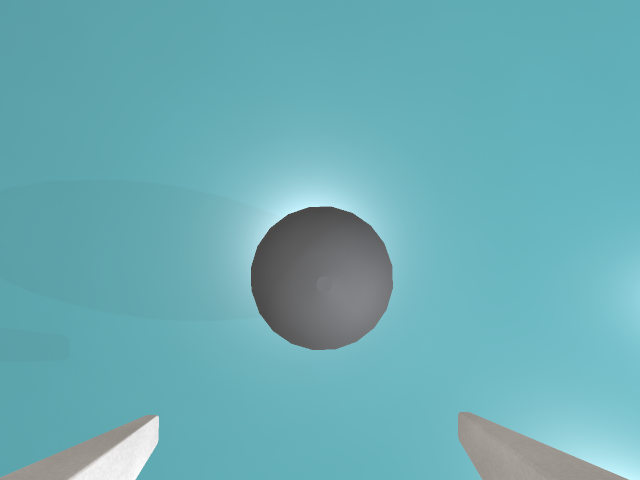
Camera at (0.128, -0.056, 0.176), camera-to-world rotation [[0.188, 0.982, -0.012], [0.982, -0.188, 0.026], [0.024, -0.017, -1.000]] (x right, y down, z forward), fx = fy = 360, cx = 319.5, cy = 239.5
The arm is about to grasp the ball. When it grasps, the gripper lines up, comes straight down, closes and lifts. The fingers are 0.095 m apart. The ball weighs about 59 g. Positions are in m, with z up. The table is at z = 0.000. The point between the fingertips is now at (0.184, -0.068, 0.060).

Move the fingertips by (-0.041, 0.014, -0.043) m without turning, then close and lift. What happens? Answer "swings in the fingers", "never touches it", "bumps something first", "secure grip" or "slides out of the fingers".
secure grip

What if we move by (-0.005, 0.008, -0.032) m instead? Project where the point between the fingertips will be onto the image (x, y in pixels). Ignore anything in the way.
(328, 371)

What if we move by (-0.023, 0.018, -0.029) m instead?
(343, 325)

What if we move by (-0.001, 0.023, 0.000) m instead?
(379, 410)
